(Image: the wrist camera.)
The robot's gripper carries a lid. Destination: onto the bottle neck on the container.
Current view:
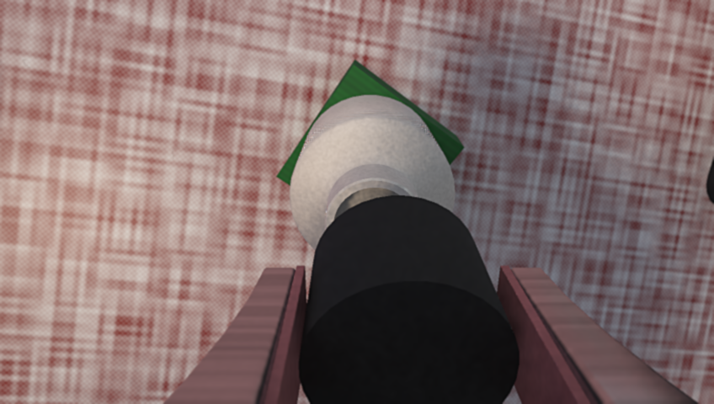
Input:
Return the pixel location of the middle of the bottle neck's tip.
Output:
(374, 226)

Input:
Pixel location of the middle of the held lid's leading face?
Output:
(395, 268)

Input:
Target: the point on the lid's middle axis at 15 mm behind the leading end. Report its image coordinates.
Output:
(403, 335)

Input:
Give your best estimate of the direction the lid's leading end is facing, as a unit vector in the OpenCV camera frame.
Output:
[0.00, -0.44, 0.90]

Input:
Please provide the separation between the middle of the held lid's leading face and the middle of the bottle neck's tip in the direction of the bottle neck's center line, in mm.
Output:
25.8 mm

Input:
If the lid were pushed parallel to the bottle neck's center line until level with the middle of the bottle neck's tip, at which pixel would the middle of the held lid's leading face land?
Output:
(385, 205)

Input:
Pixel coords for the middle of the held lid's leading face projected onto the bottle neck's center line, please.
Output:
(379, 293)

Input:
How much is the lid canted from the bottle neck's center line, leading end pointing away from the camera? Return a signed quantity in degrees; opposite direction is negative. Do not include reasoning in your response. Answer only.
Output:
-4.6

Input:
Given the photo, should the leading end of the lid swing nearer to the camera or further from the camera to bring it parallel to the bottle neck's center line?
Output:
Further

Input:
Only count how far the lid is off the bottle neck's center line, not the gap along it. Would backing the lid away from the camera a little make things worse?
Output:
No

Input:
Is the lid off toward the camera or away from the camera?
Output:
toward the camera
